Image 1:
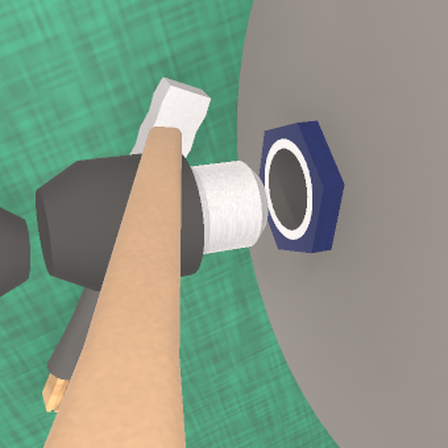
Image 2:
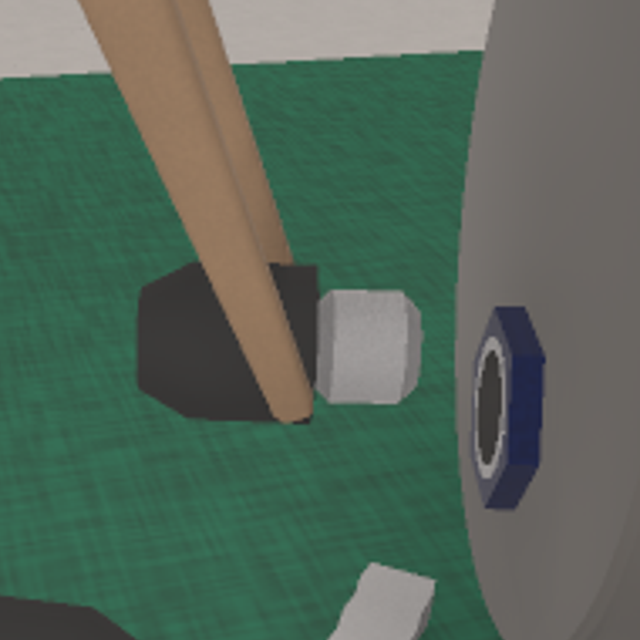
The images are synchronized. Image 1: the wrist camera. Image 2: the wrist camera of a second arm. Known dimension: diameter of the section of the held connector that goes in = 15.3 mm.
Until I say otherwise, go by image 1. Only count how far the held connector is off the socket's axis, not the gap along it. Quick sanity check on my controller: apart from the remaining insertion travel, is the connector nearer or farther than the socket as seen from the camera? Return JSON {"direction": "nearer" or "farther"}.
{"direction": "nearer"}
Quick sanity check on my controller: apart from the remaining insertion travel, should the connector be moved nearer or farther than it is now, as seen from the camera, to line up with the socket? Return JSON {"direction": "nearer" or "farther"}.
{"direction": "farther"}
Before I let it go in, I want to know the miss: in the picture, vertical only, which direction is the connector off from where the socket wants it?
Down
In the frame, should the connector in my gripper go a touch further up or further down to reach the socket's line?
up
